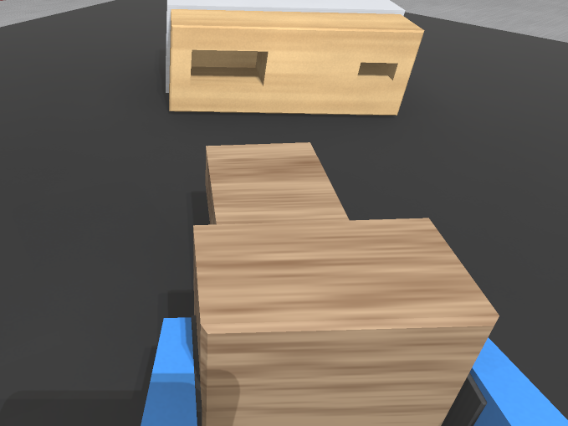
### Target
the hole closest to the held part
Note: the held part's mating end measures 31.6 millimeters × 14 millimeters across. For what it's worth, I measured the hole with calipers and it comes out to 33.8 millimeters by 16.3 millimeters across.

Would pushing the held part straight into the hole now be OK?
No. Roll the held part 3° clockwise, as seen from its rear end. Then slide it straight in.
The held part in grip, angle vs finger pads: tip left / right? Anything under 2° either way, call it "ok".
ok
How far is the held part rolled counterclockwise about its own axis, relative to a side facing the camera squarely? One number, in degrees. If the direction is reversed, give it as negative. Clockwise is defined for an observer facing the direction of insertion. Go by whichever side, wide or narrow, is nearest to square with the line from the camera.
-18
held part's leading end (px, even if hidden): x=255, y=162
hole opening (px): x=228, y=68
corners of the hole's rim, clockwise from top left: x=191, y=49, x=268, y=51, x=263, y=86, x=190, y=85
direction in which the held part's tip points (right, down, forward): [-0.01, -0.58, 0.81]
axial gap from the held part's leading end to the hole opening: 81.9 mm
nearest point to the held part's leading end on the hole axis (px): x=255, y=162
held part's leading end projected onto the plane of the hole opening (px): x=228, y=68
